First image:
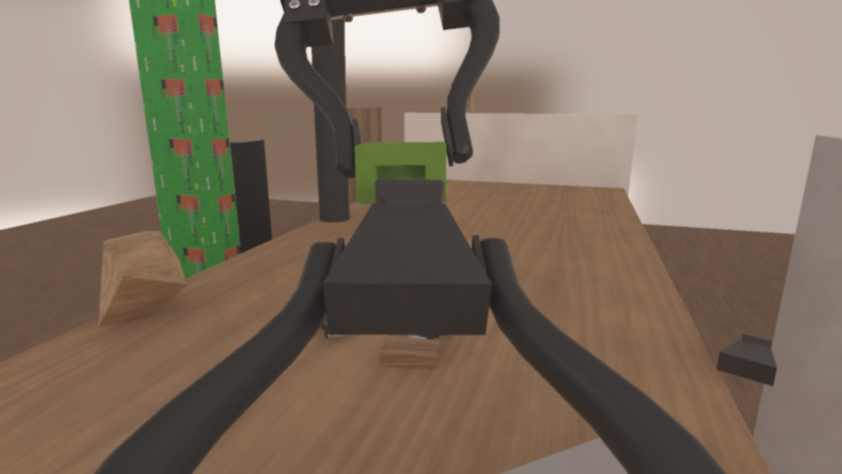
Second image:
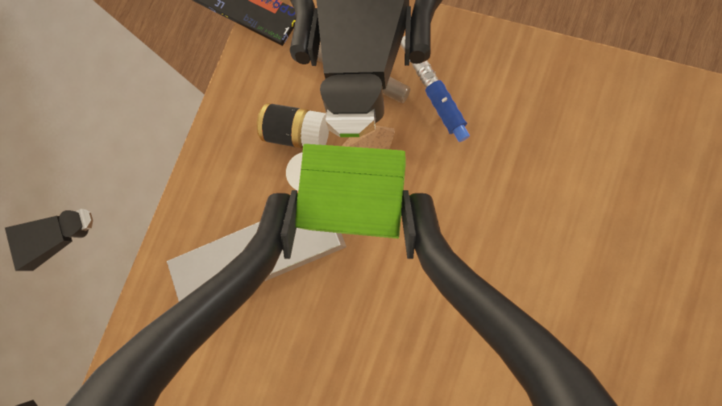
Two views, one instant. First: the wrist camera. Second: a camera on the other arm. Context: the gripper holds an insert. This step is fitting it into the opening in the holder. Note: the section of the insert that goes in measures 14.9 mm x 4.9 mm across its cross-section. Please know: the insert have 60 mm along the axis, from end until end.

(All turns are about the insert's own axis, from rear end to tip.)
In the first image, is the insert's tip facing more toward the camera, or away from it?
away
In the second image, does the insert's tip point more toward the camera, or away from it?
toward
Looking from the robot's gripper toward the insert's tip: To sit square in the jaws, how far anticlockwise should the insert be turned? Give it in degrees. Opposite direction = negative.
2
